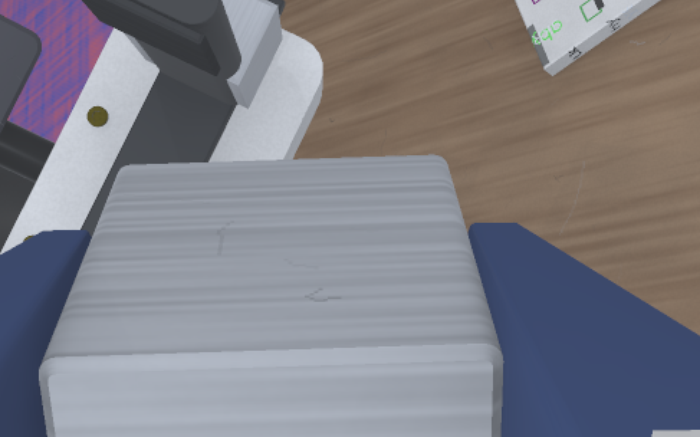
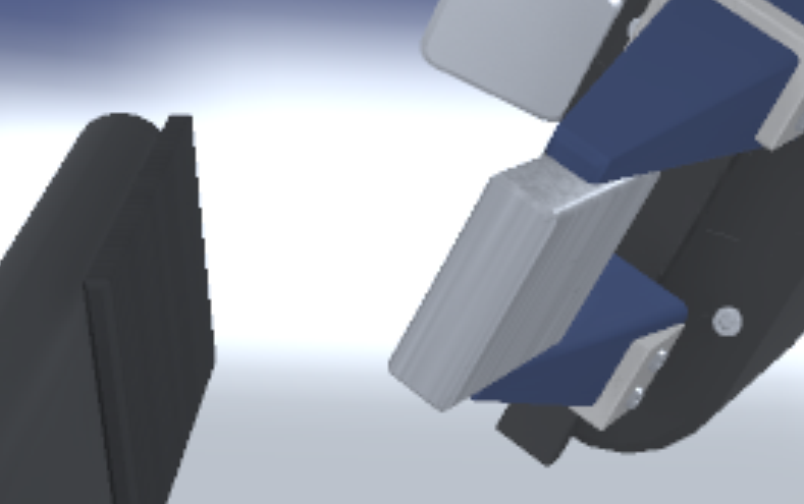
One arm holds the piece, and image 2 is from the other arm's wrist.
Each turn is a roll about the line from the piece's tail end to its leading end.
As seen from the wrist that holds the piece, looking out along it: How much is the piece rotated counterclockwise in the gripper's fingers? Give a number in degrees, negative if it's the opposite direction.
1
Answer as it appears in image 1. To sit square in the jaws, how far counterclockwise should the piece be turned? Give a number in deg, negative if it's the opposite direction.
-1
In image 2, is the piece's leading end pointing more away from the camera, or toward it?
toward
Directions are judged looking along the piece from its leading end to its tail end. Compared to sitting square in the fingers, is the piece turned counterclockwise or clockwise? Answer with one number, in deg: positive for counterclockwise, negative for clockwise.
-1
